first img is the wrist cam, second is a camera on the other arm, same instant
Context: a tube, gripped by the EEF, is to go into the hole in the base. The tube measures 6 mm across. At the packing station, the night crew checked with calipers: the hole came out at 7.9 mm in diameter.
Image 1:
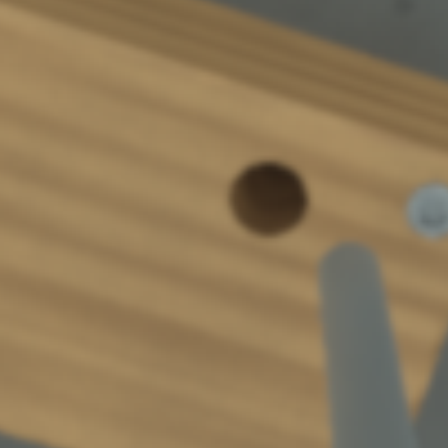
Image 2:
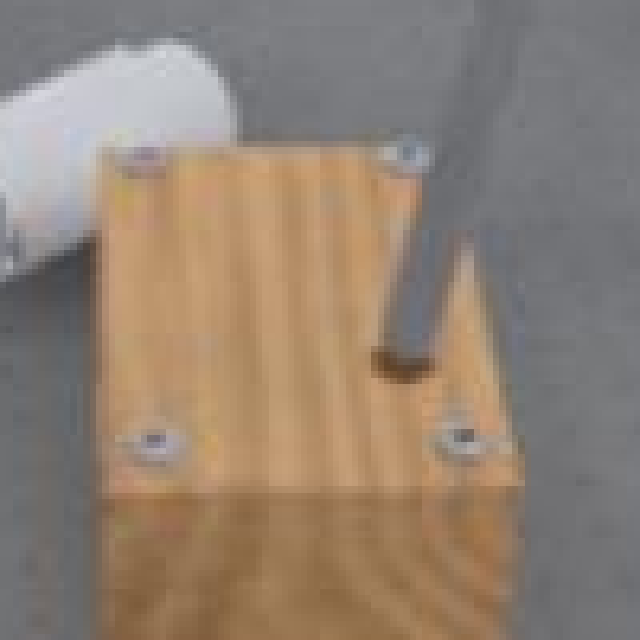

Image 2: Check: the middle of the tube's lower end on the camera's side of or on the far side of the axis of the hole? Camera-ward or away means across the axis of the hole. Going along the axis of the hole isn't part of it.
Camera's side

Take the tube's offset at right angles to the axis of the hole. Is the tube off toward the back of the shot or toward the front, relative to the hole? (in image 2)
Toward the front

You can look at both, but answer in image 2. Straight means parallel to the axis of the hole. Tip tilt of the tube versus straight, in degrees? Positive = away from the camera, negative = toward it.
+3°

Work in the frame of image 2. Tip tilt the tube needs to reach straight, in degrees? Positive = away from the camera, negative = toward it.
-3°

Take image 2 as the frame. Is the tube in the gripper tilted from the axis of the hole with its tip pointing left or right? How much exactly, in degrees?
10° left

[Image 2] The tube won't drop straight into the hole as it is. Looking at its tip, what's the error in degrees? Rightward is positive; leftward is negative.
-10°
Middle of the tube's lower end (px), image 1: [349, 272]
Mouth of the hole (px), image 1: [268, 199]
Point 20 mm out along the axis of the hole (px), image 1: [240, 266]
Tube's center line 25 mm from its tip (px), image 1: [358, 335]
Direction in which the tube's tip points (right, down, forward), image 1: [-0.17, -0.05, 0.98]
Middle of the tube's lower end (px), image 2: [406, 340]
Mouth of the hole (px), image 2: [403, 362]
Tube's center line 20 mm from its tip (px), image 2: [451, 183]
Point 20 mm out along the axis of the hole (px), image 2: [414, 203]
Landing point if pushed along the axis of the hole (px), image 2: [401, 414]
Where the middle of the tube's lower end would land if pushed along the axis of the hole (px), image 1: [357, 240]
